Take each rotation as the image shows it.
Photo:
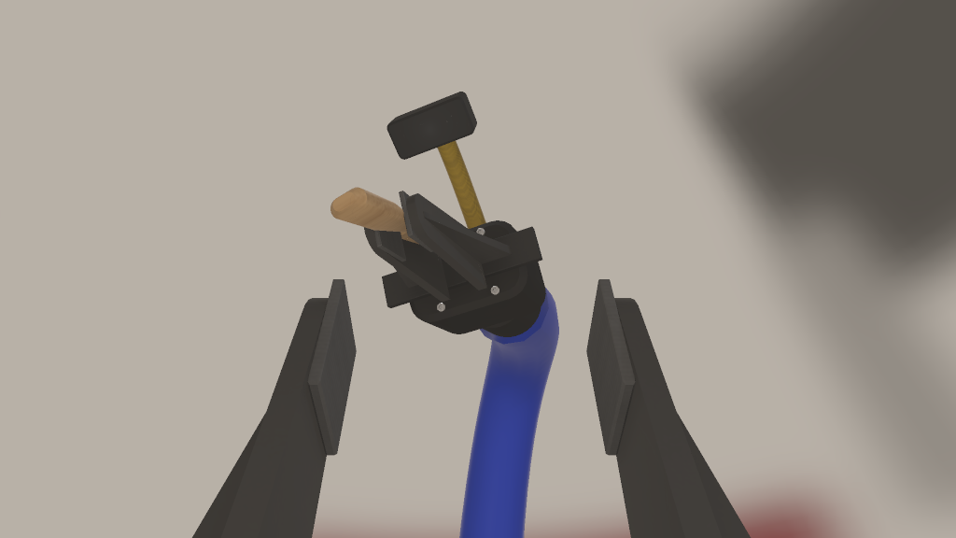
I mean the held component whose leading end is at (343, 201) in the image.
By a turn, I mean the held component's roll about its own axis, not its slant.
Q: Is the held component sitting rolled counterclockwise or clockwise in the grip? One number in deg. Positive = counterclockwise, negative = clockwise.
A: 11
